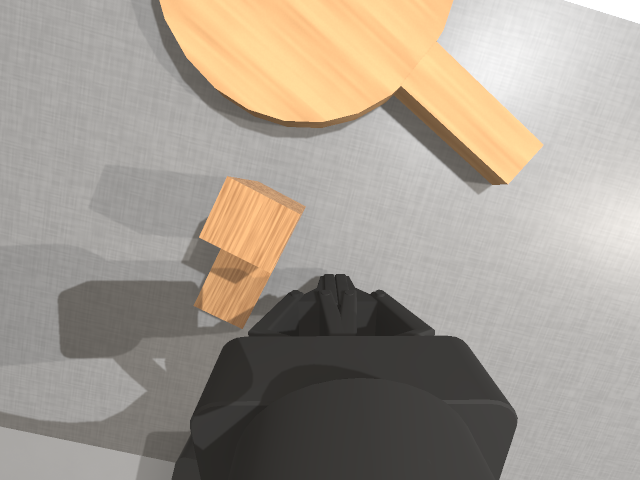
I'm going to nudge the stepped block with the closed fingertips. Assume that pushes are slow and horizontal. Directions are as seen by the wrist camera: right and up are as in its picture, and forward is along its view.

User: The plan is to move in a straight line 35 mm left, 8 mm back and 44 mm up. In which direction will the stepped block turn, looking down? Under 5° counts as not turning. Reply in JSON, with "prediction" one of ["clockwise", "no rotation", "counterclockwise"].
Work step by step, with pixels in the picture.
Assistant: The push goes from [334, 292] to [272, 216].
In the picture, it goes mostly up.
The center of mass is at [255, 238]. Projected to the push's height, it's at [260, 233].
The push's line passes right of the center of mass.
Pushing up, right of the center of mass, turns it counterclockwise.
Answer: {"prediction": "counterclockwise"}

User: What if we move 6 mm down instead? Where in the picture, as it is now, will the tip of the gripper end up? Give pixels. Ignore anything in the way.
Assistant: [334, 303]
